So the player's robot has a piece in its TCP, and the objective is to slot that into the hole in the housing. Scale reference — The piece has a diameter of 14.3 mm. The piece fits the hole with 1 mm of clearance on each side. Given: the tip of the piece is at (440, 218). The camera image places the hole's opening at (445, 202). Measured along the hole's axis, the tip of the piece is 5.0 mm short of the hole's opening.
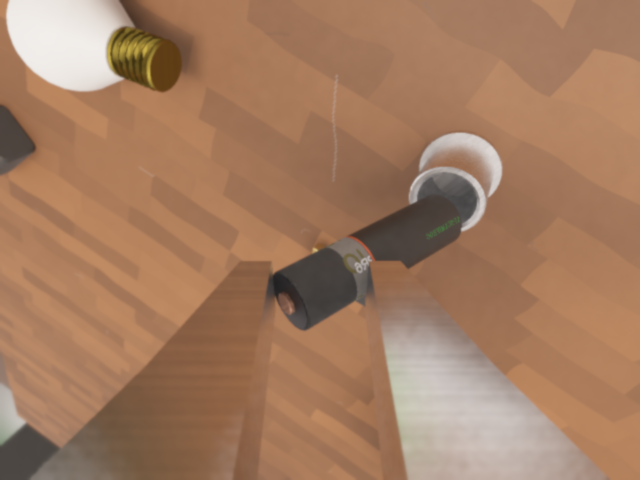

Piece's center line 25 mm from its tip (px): (373, 255)
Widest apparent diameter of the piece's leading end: 53 px
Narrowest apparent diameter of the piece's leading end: 38 px
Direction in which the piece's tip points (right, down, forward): [0.79, -0.38, 0.48]
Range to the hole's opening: 12.5 cm
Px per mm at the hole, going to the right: 3.7
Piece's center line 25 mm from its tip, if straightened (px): (418, 272)
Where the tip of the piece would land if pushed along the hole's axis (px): (444, 209)
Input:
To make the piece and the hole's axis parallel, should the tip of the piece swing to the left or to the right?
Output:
Left
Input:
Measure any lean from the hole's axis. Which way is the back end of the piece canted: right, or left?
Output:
It's canted left.
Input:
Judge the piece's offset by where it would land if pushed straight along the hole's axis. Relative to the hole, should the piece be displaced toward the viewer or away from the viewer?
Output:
Toward the viewer
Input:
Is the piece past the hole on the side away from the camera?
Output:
Yes
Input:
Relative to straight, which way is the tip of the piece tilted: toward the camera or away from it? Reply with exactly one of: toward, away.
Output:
toward
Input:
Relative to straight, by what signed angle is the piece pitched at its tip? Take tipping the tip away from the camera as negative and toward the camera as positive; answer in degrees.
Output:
+7°
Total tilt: 28°
